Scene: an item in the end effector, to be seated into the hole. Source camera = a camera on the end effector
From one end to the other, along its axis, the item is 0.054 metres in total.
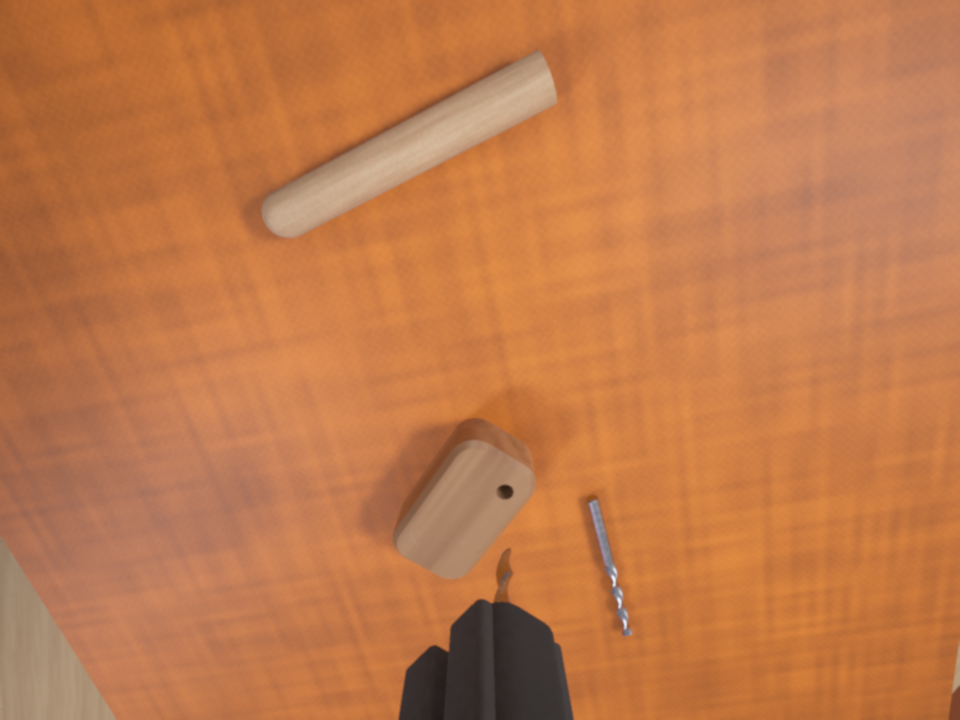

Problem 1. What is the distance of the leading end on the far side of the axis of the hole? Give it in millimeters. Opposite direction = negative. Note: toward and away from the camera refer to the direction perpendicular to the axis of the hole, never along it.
-0.2
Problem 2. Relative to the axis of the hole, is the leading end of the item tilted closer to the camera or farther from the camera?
farther
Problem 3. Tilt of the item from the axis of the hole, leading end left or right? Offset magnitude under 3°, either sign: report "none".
right
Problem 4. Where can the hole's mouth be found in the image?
(505, 492)
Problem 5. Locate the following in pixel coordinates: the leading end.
(506, 554)
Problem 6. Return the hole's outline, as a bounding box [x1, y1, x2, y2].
[496, 484, 513, 499]
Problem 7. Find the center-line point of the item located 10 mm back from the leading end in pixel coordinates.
(503, 586)
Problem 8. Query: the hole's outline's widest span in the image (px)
18 px
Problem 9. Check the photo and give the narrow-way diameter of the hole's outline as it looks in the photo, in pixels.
15 px
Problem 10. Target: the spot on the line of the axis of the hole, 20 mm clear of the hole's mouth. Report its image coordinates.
(507, 544)
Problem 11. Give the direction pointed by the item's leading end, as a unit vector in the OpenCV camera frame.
[0.10, -0.25, 0.96]
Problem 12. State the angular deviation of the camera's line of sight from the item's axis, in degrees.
36°
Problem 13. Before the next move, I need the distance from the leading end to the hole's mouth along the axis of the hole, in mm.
23.3 mm
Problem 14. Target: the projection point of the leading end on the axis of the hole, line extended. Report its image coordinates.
(508, 554)
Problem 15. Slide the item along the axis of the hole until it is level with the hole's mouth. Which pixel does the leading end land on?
(503, 491)
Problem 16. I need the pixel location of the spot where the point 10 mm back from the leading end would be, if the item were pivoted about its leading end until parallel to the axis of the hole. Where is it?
(507, 590)
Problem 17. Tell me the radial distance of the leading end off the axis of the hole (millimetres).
0.5 mm
